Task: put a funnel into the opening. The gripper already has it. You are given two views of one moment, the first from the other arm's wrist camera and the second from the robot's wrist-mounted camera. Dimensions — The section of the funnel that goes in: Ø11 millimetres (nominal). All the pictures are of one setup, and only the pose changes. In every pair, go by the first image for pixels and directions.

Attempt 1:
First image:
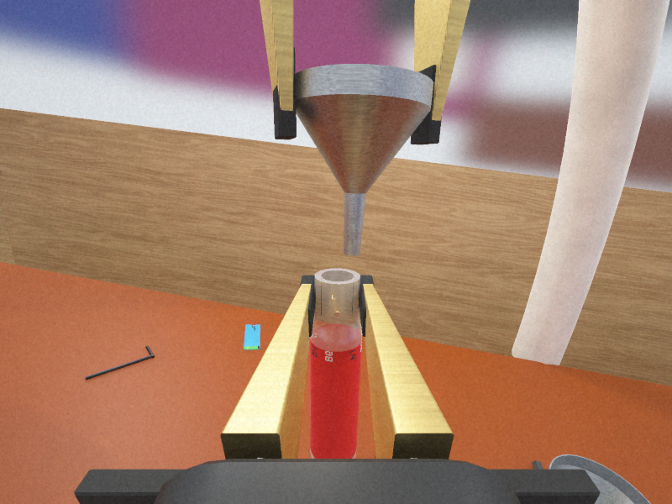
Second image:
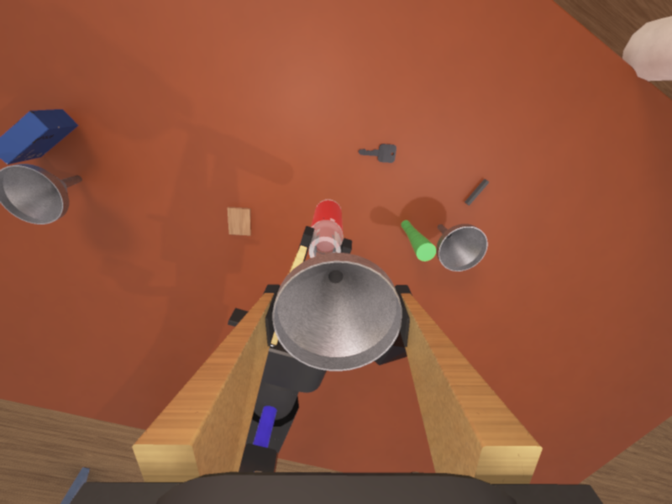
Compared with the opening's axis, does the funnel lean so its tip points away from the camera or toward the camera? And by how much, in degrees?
0 degrees
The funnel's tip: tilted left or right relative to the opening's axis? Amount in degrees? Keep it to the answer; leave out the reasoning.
1 degree left
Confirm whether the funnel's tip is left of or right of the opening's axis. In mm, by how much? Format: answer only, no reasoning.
7.1 mm right
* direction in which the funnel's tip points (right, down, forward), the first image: [-0.04, 0.96, 0.28]

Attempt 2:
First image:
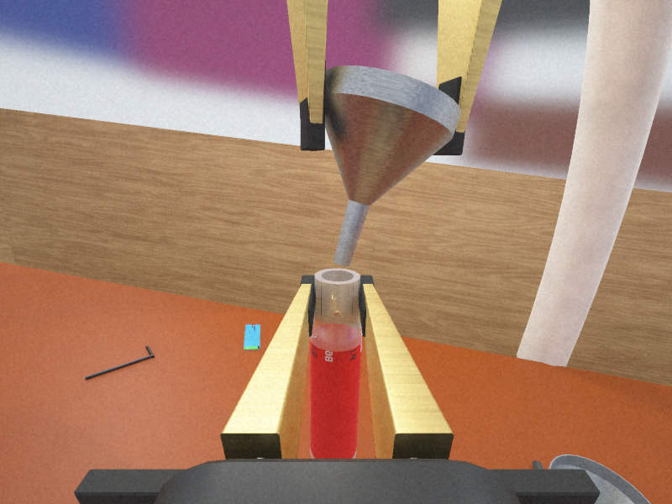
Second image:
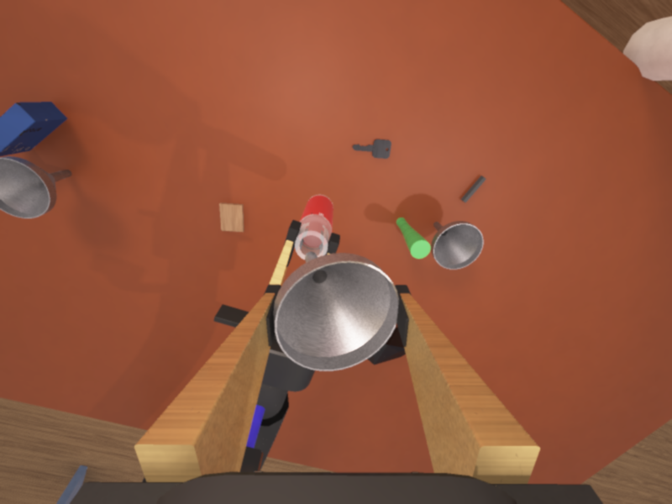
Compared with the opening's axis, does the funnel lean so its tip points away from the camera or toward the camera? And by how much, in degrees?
4 degrees toward
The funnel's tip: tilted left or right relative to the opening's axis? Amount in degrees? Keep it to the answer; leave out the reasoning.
15 degrees left
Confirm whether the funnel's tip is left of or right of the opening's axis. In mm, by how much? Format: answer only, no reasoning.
1.8 mm right
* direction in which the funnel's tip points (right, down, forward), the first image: [-0.27, 0.94, 0.21]

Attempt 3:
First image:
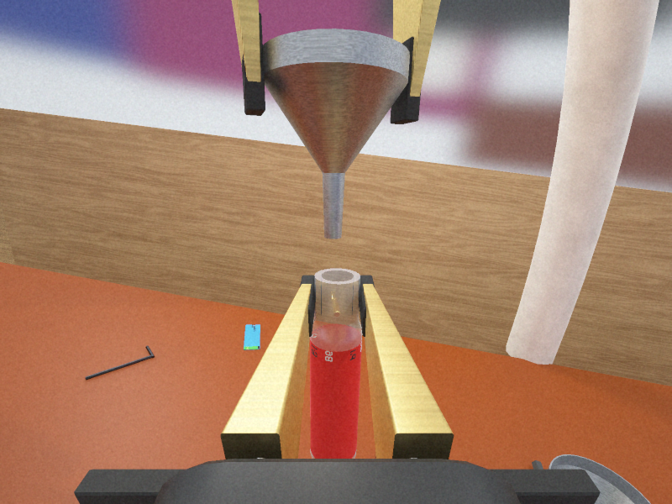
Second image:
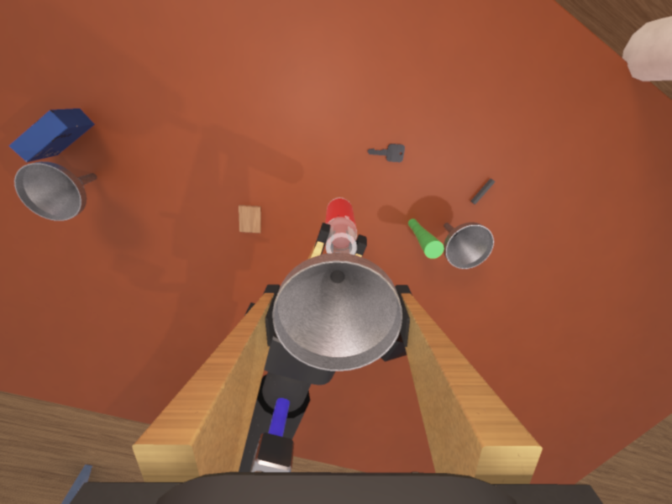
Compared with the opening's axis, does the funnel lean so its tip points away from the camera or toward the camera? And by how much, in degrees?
0 degrees
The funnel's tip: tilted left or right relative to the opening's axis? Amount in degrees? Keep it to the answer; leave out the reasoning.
0 degrees
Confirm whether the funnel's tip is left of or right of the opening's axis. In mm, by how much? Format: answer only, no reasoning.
2.9 mm left
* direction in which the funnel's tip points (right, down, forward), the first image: [-0.02, 0.96, 0.28]
